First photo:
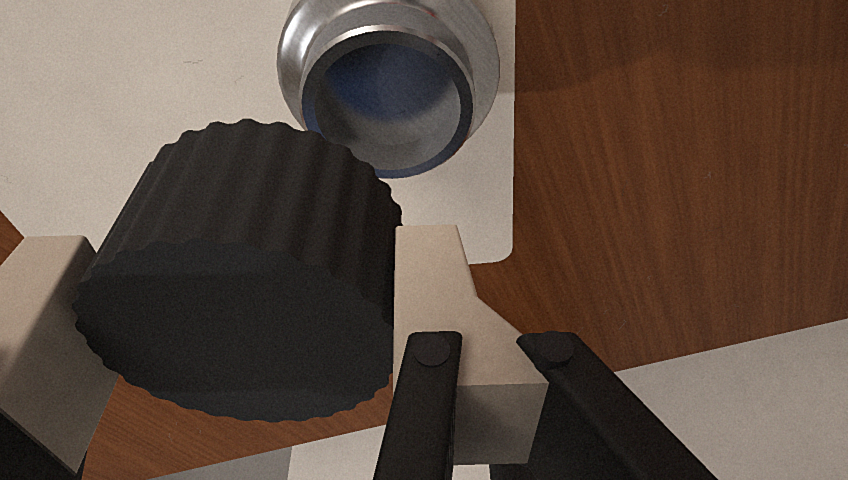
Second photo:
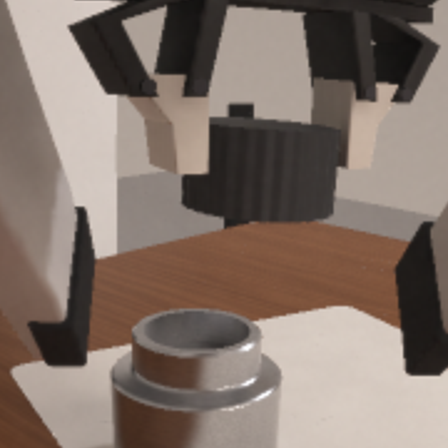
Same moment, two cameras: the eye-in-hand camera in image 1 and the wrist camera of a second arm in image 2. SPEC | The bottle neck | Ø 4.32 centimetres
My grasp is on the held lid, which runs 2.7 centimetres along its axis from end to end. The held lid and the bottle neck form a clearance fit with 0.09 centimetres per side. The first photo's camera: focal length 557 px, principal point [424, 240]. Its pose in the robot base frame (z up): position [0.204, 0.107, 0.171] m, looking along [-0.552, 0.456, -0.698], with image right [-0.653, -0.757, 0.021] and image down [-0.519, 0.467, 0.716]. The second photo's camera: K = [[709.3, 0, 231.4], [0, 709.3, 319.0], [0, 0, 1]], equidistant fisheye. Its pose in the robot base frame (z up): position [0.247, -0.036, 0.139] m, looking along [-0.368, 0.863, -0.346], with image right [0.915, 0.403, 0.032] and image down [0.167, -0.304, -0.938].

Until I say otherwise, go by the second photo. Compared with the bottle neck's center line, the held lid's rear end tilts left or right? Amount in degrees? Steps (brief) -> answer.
Leading end at [257, 206]
20 mm back along its center line: [261, 145]
If it were straight, that would be at [259, 145]
The difference has a component of 2.0 px right
At about 3.13 px/mm, that's 2.0 / 3.13 = 0.6 mm
Its rear end leans asin(0.6 / 20) = 2° that way, so its leading end points left
So: right, 2°

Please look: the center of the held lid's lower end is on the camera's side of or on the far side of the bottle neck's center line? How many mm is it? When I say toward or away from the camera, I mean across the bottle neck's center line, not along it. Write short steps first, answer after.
The second photo: leading end at [257, 206], bottle neck at [196, 329]
The first photo: leading end at [276, 229], bottle neck at [387, 112]
Let g be the gap along the axis, d the offset away from the second photo's camera, and s the offset to the right in the second photo
s ≈ 18.5 mm
In the second photo it looks 40.2 mm out along the axis: 0.93 g + 0.36 d - 0.02 s = 40.2
In the first photo it looks 23.1 mm out along the axis: 0.54 g + 0.78 d - 0.3 s = 23.1
Solving: g = 40.2 mm, d = 8.9 mm
So: far side, 8.9 mm
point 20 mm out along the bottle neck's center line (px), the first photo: [385, 163]
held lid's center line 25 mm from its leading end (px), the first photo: [246, 337]
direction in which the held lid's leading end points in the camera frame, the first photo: [0.01, -0.71, 0.70]
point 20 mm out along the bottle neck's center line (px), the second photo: [197, 271]
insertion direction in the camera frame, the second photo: [-0.03, 0.94, 0.35]
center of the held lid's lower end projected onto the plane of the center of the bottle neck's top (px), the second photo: [252, 321]
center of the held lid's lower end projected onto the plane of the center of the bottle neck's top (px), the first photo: [303, 113]

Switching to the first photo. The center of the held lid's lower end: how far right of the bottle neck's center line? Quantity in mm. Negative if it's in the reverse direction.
-20.0

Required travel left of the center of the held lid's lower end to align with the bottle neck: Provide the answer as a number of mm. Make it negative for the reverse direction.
-20.0
